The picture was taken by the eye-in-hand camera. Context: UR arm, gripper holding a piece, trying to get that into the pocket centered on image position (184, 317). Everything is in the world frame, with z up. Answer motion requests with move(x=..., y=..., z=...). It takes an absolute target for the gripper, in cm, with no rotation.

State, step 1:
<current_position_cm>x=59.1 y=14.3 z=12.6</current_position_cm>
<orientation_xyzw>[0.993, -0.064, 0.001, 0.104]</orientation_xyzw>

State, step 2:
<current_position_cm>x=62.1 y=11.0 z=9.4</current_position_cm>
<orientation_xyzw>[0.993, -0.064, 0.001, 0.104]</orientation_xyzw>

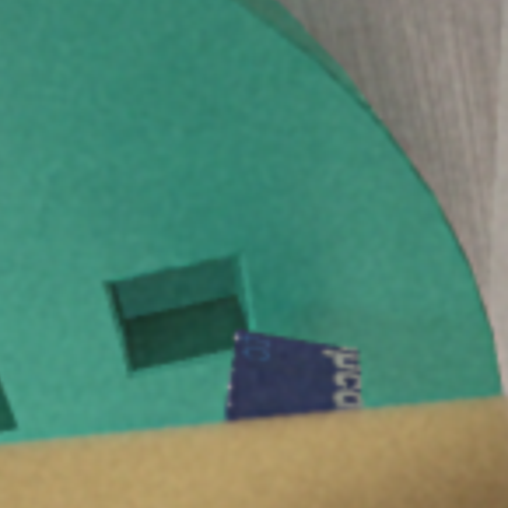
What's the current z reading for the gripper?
9.4
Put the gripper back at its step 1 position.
move(x=59.1, y=14.3, z=12.6)
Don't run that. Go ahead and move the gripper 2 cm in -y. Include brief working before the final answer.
Now at x=62.1 y=11.0 z=9.4
Move by x=0.0 y=-2.0 z=0.0
x: 62.1 + 0.0 = 62.1
y: 11.0 - 2.0 = 9.0
z: 9.4 + 0.0 = 9.4
Answer: move(x=62.1, y=9.0, z=9.4)
